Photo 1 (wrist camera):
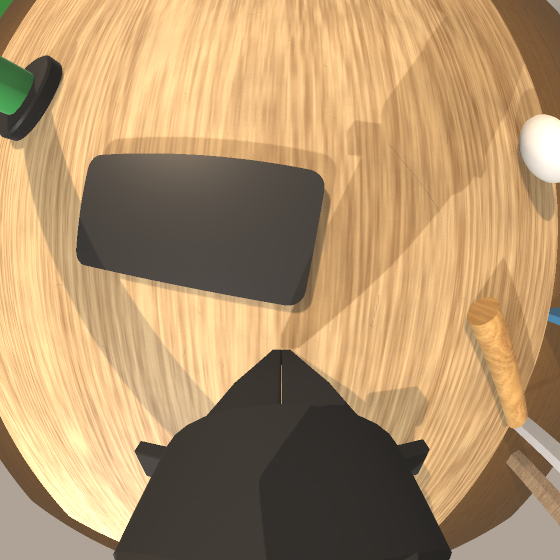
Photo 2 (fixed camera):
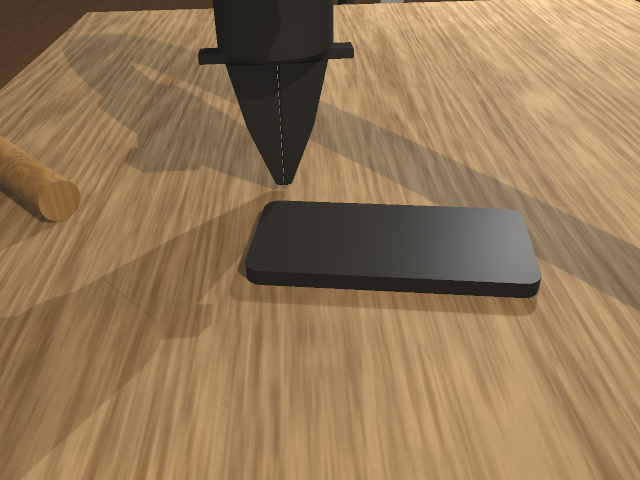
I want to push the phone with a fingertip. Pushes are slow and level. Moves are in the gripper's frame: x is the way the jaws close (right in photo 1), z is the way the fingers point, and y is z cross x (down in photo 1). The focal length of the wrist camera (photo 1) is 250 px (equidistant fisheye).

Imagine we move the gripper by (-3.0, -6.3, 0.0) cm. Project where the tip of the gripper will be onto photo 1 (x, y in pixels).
(224, 245)

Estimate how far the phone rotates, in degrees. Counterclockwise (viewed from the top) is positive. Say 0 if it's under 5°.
16

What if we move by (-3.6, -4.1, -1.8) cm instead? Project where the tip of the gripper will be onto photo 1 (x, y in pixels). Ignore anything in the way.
(205, 291)

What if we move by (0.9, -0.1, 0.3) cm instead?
(296, 351)

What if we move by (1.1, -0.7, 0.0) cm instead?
(300, 343)
